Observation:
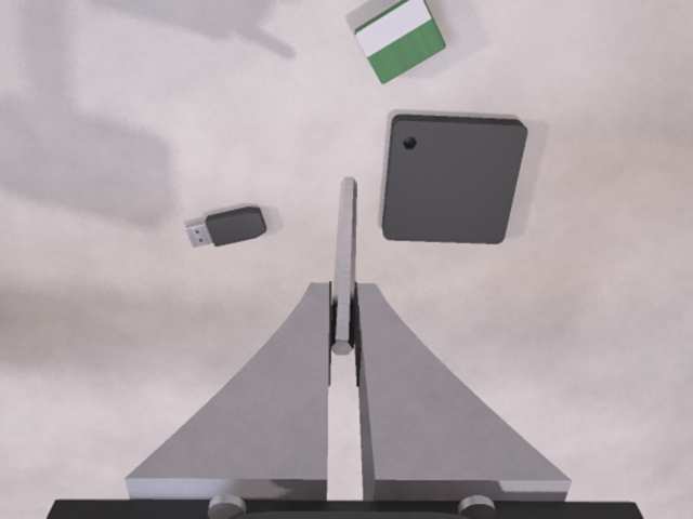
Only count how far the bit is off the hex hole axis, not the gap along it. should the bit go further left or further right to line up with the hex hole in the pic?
further right

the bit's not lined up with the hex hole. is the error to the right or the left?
to the left

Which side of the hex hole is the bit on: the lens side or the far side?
the lens side

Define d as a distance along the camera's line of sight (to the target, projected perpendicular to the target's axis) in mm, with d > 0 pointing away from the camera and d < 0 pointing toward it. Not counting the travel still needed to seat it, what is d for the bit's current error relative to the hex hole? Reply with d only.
-21

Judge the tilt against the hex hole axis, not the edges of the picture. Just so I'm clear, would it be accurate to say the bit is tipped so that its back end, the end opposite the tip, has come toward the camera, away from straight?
No

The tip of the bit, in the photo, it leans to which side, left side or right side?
right

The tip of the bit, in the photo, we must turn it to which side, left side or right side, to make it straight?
left
